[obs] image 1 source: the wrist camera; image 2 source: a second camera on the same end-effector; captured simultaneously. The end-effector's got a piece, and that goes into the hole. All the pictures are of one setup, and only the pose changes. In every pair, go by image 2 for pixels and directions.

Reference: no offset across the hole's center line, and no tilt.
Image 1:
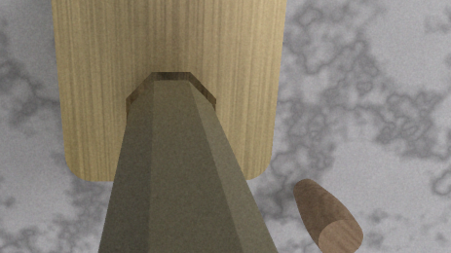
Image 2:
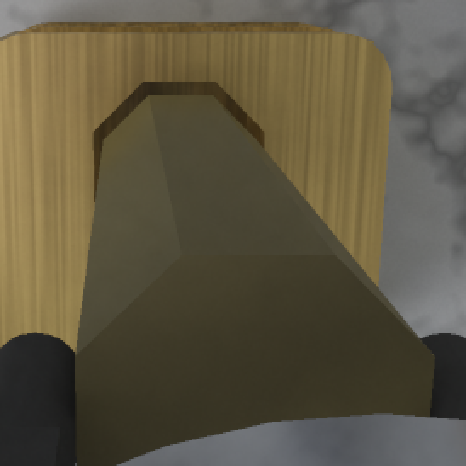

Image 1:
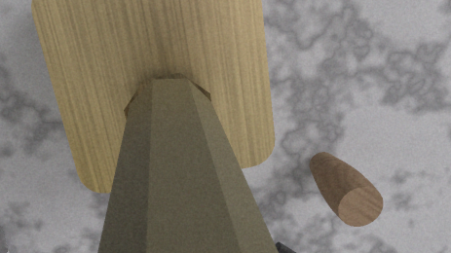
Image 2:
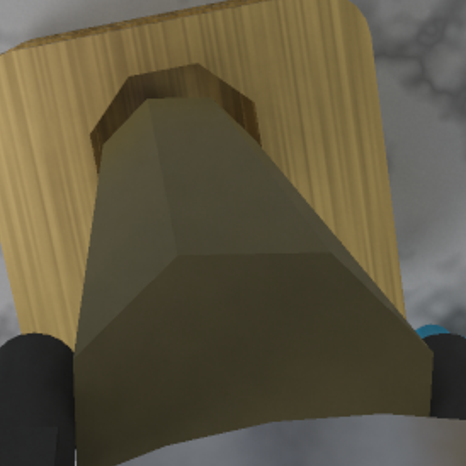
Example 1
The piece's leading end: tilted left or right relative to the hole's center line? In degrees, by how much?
0 deg
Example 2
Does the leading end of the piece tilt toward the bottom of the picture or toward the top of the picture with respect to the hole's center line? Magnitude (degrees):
0 deg
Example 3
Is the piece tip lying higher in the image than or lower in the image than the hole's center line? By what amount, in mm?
lower, 3.1 mm
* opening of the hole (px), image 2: (177, 152)
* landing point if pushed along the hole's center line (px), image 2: (177, 165)

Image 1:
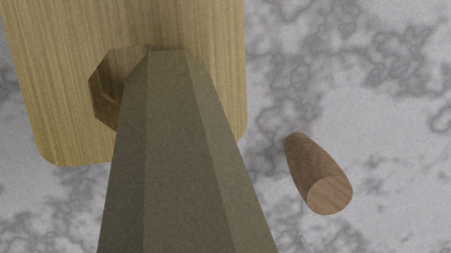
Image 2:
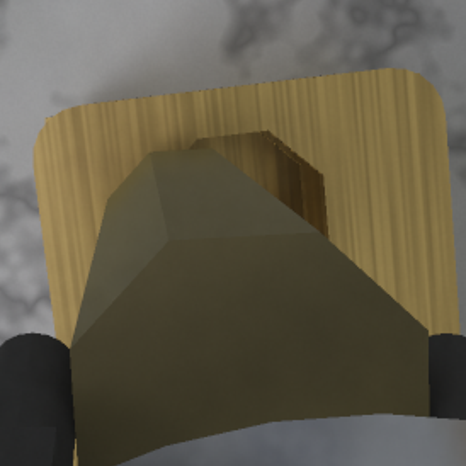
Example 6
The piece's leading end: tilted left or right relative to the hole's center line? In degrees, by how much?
0 deg
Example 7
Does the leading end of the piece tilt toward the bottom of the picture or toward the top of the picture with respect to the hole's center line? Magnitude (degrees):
0 deg
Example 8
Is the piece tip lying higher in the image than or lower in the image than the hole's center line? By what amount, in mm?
lower, 1.1 mm
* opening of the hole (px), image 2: (241, 220)
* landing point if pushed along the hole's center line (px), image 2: (184, 224)

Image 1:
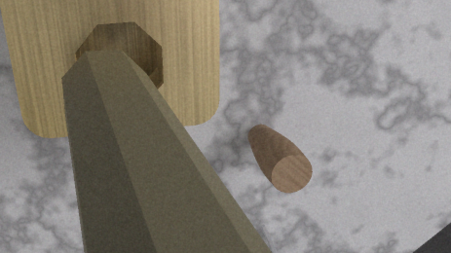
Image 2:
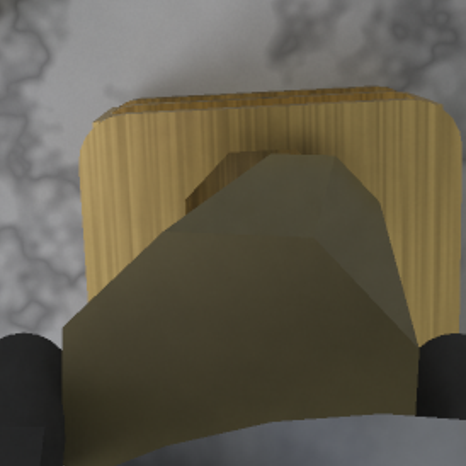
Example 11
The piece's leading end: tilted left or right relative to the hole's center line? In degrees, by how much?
right, 7 deg
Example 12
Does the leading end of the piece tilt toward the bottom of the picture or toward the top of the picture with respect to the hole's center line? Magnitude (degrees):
down, 4 deg
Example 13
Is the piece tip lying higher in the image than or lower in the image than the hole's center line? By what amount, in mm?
higher, 4.6 mm
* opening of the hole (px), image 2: (264, 228)
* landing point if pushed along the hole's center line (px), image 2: (291, 211)
